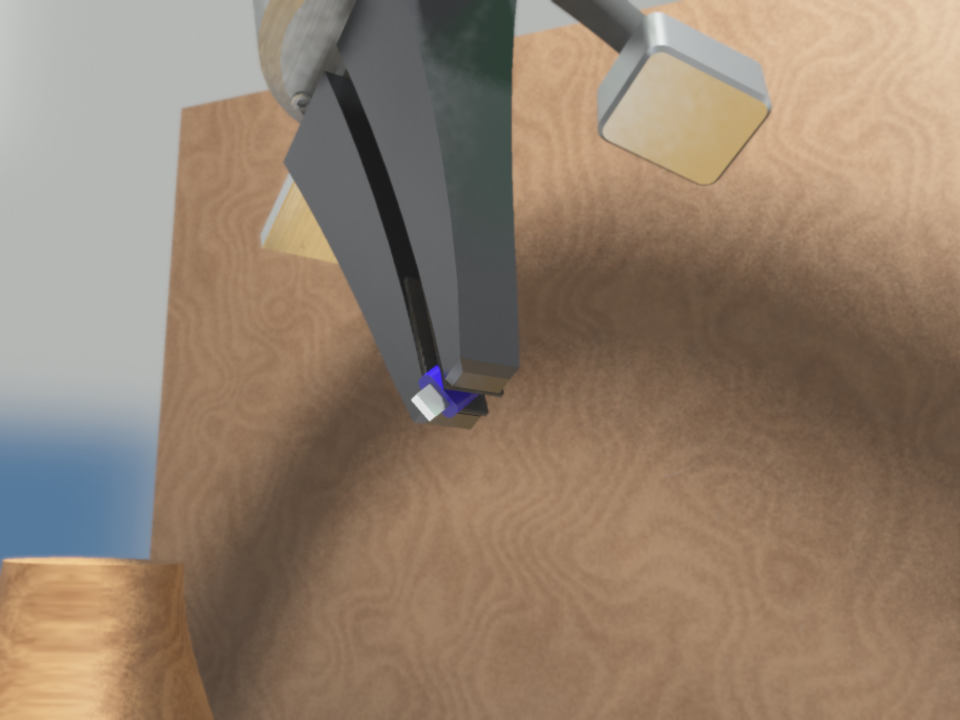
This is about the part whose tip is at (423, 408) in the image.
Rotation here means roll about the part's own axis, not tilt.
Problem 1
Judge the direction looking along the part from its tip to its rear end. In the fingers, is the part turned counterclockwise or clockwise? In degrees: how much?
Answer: 8 degrees clockwise
